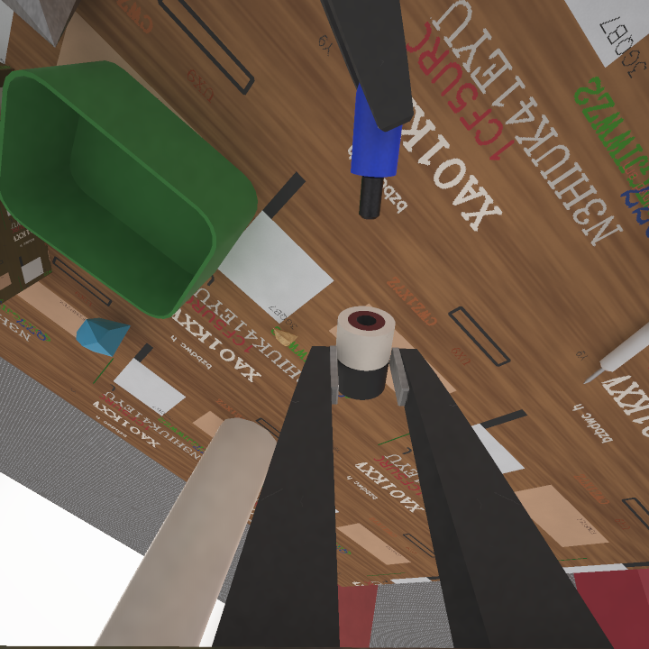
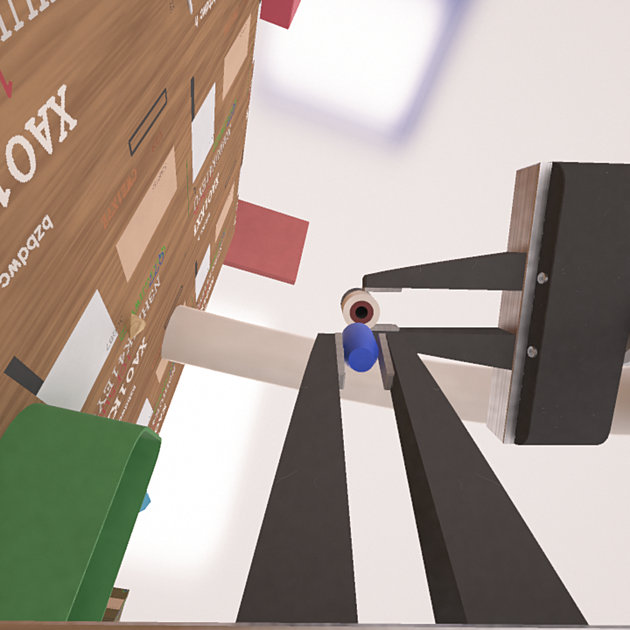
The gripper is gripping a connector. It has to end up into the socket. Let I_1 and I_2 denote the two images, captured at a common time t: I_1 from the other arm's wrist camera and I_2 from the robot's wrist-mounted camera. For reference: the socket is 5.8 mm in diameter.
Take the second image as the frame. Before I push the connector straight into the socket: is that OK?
Not yet. Swing the connector's rear end 2 deg to the right, pivoting on its leading end. Move the connector 5 mm to the right and 2 mm toward the top of the picture. Then push it straight in.
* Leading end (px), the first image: [368, 217]
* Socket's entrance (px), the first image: [366, 320]
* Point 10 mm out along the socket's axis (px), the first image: [370, 289]
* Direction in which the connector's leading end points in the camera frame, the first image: [-0.04, 0.86, 0.51]
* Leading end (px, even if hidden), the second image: [355, 330]
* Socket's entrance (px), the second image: [361, 312]
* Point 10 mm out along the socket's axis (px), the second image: [363, 316]
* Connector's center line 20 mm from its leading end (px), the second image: [358, 345]
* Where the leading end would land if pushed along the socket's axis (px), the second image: [350, 315]
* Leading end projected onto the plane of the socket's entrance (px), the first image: [359, 311]

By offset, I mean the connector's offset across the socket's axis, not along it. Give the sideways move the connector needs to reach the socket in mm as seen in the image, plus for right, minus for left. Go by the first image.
+2 mm

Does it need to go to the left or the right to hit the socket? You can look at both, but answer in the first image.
right

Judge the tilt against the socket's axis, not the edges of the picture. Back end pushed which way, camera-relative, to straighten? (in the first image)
Toward the camera.

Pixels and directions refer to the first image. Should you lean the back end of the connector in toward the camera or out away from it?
toward

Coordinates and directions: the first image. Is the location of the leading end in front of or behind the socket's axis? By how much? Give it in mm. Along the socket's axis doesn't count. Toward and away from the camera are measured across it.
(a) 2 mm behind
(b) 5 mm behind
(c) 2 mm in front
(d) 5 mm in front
b

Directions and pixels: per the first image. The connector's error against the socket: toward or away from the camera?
Away
